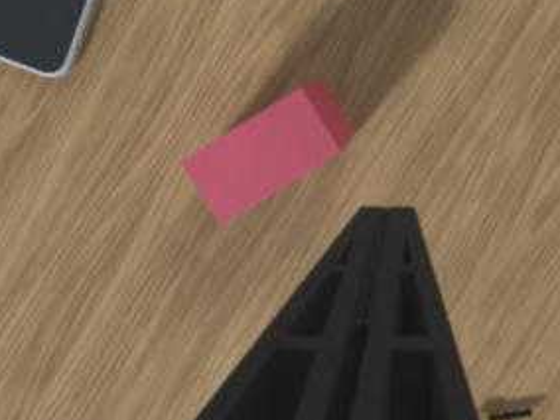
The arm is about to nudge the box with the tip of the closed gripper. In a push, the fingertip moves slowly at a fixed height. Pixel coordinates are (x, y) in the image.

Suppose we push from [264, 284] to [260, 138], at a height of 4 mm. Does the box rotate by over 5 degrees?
Yes.
